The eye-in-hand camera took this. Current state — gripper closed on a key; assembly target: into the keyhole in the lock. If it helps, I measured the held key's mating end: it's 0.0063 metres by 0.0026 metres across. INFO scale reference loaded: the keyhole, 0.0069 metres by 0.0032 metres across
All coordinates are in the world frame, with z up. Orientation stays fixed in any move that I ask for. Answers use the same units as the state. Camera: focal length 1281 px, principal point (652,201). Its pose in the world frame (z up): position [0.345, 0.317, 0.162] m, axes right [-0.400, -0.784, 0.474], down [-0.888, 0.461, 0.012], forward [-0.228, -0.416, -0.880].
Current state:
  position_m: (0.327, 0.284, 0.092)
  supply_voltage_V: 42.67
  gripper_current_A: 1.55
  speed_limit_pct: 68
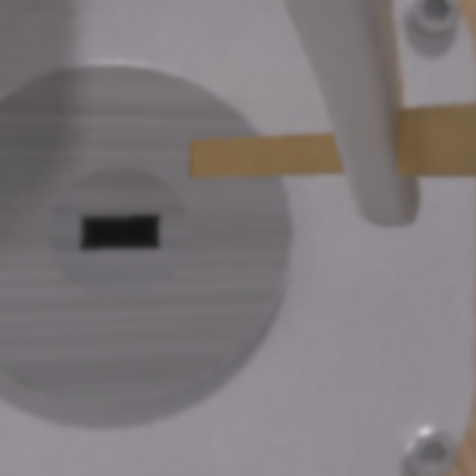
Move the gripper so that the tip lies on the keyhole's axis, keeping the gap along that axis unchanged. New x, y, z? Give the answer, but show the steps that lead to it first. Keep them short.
Now at (0.327, 0.284, 0.092)
Move by (-0.004, 0.005, 0.000)
x: 0.327 - 0.004 = 0.323
y: 0.284 + 0.005 = 0.289
z: 0.092 + 0.000 = 0.092
So: (0.323, 0.289, 0.092)
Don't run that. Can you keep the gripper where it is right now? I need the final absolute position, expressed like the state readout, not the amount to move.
(0.327, 0.284, 0.092)
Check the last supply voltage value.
42.67 V
